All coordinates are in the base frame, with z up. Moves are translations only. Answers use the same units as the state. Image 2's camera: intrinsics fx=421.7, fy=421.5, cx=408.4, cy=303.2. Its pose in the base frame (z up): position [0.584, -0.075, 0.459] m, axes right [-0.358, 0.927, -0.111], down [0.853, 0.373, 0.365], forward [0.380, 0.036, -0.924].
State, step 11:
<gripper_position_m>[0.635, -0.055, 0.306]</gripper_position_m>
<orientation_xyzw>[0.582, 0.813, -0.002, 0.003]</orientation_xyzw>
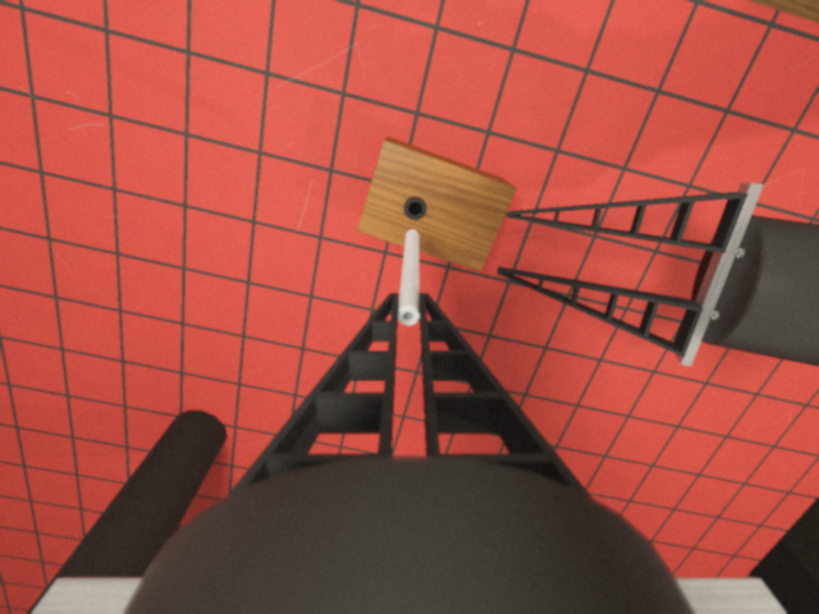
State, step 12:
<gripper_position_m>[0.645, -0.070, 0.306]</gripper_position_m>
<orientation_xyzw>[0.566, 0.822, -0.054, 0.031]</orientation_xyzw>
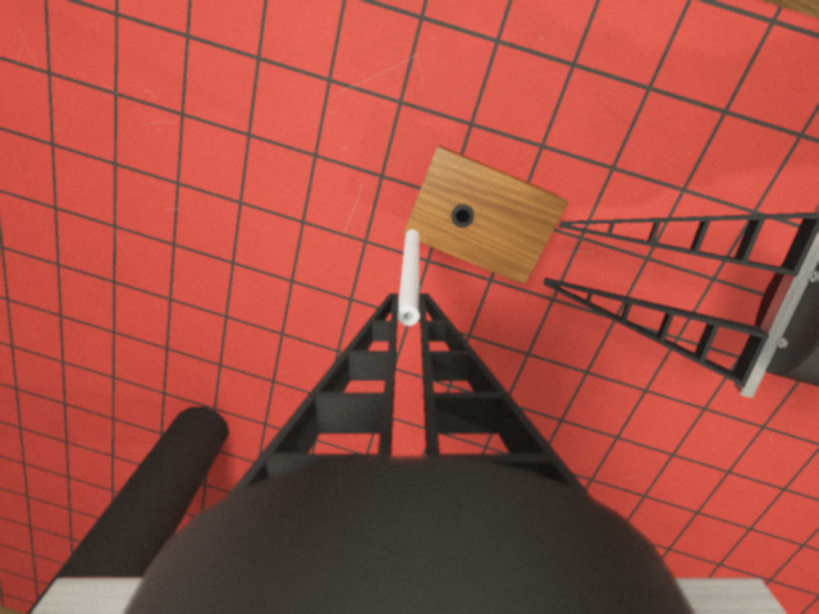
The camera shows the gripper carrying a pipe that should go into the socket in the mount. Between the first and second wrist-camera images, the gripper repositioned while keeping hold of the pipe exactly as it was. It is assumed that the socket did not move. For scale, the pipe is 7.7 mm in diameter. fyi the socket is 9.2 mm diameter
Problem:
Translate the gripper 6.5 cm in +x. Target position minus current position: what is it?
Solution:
[0.065, 0.000, 0.000]

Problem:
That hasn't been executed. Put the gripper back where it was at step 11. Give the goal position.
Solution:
[0.635, -0.055, 0.306]
